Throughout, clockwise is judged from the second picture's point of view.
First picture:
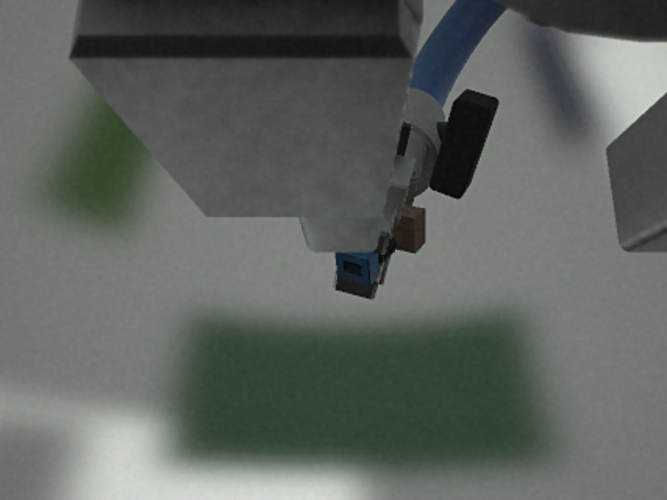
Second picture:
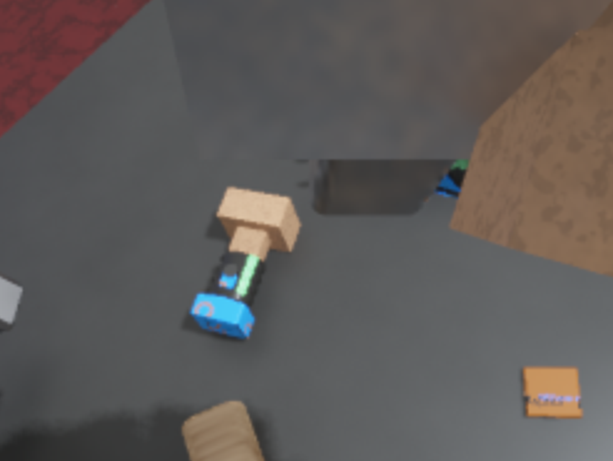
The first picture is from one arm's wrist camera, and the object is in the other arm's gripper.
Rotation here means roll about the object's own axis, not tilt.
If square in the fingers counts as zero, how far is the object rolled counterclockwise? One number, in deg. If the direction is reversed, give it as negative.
-16
